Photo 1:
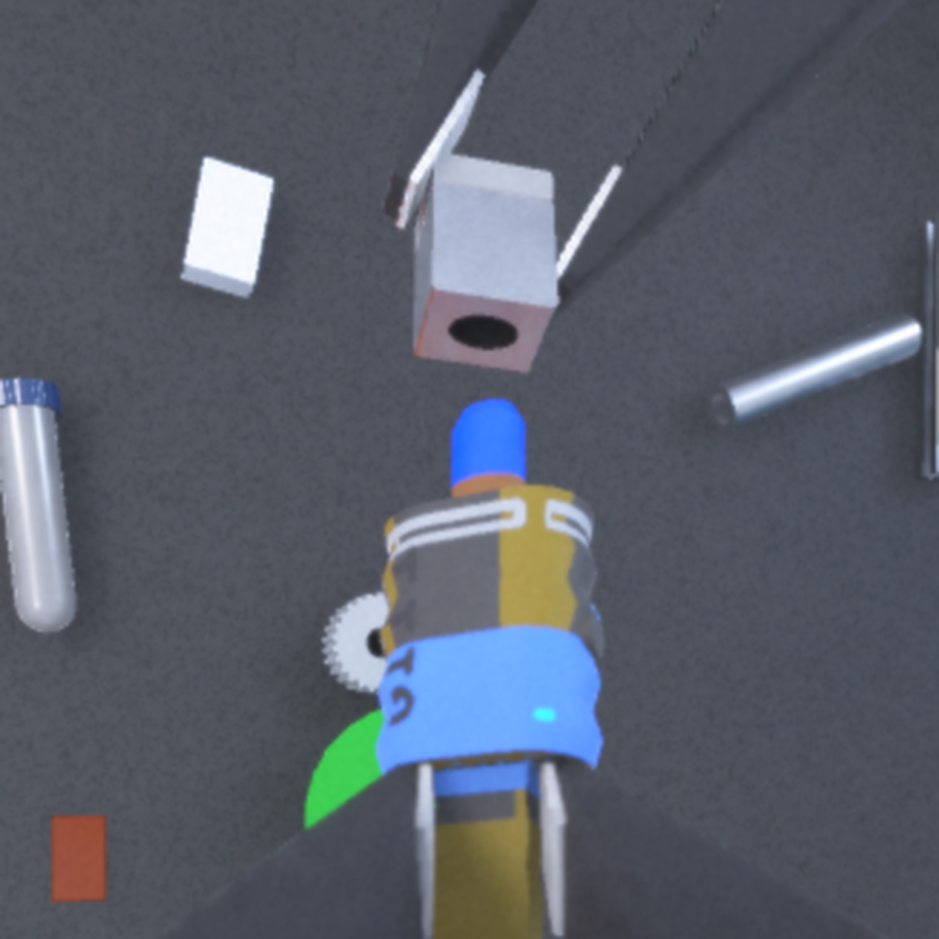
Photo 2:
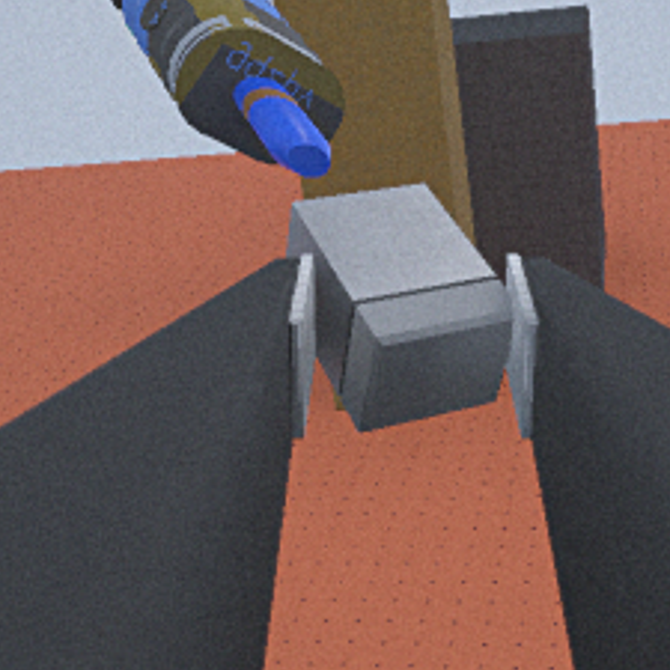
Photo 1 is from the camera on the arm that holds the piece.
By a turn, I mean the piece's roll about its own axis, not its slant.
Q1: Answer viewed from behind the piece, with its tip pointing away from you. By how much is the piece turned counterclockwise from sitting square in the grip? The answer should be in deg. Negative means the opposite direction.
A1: 20

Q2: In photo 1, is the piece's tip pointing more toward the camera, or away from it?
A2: away

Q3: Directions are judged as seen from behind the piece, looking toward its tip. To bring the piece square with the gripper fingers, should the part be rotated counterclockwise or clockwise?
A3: clockwise
